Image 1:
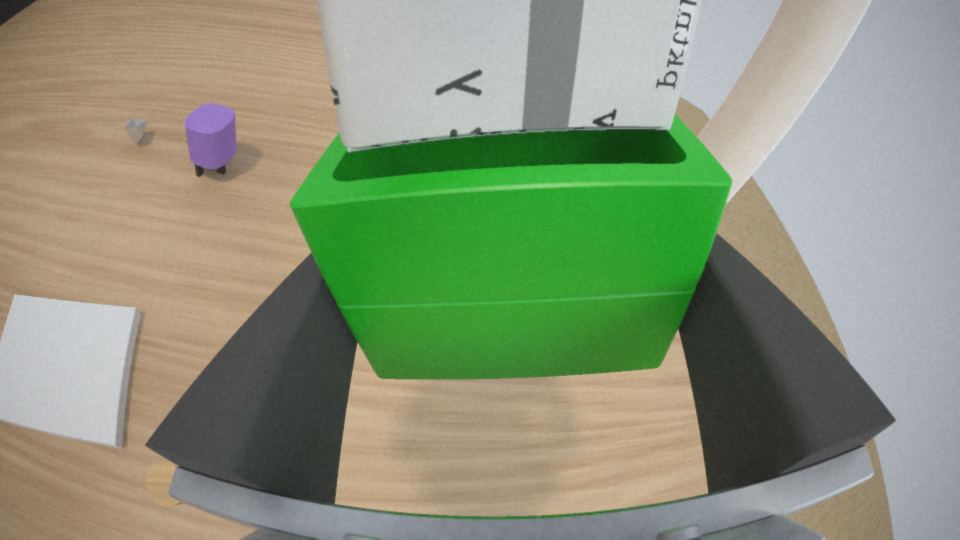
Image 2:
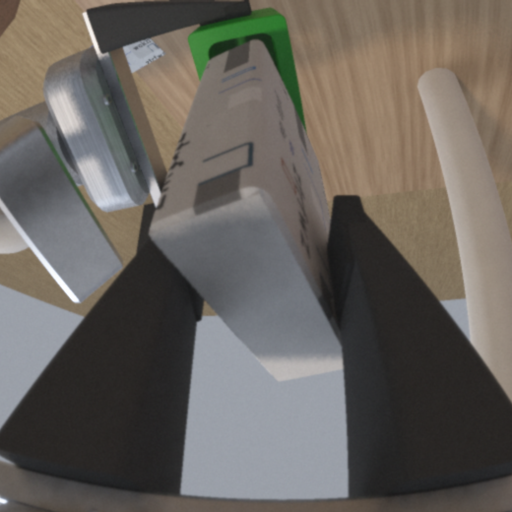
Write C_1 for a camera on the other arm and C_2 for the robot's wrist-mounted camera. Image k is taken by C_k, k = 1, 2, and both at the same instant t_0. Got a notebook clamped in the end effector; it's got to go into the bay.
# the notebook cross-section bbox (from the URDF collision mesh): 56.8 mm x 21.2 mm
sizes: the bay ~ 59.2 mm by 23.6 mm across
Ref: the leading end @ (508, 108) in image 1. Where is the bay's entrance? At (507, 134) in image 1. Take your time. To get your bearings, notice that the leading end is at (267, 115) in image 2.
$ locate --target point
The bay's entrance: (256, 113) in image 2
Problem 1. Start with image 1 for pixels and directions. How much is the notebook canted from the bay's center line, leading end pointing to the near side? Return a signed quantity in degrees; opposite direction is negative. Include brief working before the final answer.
If it were straight, the notebook would be seen about 69° from end-on
It's seen about 66° from end-on
Its back end leans 69 - 66 = 3° to the near side, so its leading end points to the far side
So: -3

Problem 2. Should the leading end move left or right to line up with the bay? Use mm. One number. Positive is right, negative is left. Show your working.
Leading end at (508, 108), bay at (507, 134)
Gap along the axis ≈ 3.5 mm
Pushed straight in, it lands at (509, 125)
Its miss has a component of 2.7 px right
Scale that way ≈ 5.64 px/mm
Offset = 2.7 / 5.64 = 0.5 mm
So: -0.5

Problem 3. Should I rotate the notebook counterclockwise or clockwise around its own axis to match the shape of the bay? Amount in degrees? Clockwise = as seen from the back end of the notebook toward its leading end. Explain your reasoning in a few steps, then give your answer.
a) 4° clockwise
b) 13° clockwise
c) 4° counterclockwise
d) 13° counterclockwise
Across its leading end, its midline runs from (348, 125) to (642, 106)
Matched to the bay, that would run from (355, 110) to (655, 121)
So it's rolled about 13° counterclockwise
So: b

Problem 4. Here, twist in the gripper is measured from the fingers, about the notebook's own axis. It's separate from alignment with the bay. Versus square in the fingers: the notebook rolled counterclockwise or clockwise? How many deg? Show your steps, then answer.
Across its leading end, its midline runs from (348, 125) to (642, 106)
Square in the fingers, that would run from (364, 100) to (662, 132)
So it's rolled about 23° counterclockwise
So: Counterclockwise, 23°

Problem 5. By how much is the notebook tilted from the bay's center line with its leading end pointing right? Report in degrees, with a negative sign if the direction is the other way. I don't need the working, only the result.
-6

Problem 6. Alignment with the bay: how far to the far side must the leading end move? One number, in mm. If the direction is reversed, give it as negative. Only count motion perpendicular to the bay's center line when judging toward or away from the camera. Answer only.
-3.7

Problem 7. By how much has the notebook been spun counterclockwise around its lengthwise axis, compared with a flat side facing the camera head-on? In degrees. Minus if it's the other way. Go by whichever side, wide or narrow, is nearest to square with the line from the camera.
16
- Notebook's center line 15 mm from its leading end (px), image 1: (512, 26)
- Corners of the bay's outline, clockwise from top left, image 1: (363, 125), (648, 108), (694, 164), (325, 184)
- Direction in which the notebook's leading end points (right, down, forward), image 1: [-0.01, 0.68, 0.73]
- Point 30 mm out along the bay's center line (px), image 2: (258, 144)
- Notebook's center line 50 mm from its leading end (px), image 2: (269, 197)
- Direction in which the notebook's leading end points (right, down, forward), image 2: [0.07, -0.74, 0.67]
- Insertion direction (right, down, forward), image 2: [0.05, -0.65, 0.75]
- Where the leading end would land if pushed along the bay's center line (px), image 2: (266, 112)
